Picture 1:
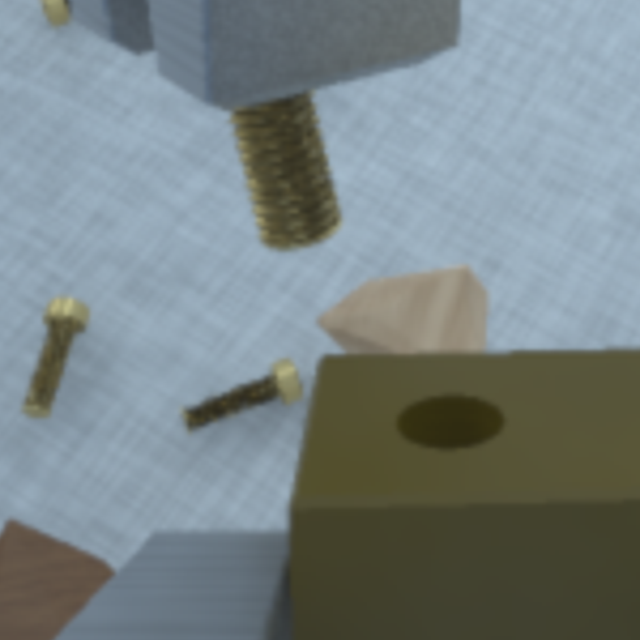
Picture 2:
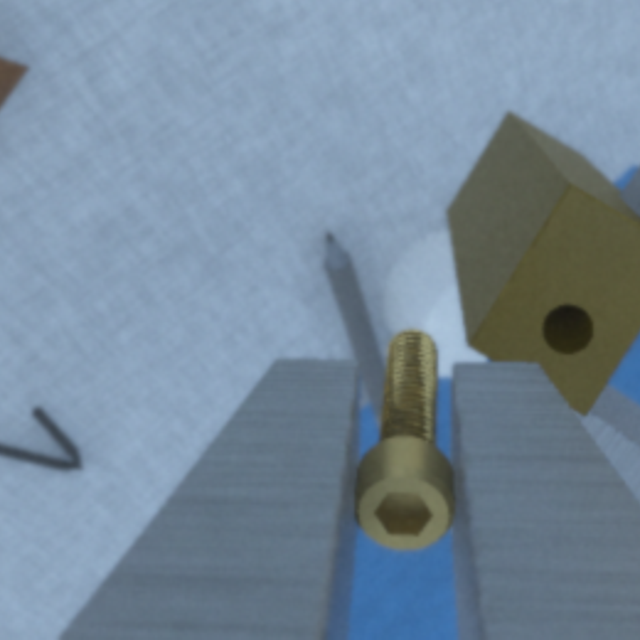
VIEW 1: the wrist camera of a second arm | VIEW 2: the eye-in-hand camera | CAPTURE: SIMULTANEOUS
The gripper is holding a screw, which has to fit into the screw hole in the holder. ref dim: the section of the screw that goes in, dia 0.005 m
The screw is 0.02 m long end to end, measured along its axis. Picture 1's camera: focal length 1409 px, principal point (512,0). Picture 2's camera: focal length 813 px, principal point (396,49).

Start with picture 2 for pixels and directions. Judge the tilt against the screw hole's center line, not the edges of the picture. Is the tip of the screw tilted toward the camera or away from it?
toward

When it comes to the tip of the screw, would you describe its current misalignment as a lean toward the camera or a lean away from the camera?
Toward

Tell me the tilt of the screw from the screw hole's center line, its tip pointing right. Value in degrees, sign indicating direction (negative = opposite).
5

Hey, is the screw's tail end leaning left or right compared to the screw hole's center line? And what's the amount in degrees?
5° left

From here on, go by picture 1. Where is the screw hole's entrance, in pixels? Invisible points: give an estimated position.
(450,421)

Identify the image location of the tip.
(302,232)

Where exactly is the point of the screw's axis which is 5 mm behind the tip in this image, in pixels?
(282,153)

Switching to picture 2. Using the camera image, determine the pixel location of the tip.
(413,349)

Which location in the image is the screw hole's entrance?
(567,329)

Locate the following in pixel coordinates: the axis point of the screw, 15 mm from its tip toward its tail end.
(406,462)

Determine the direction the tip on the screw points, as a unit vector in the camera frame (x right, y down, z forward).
[0.06, -0.25, 0.97]

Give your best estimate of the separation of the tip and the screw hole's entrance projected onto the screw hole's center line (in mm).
4.7

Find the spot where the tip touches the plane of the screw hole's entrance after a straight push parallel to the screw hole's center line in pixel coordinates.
(413,329)

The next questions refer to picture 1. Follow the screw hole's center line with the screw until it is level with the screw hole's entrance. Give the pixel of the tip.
(305,308)
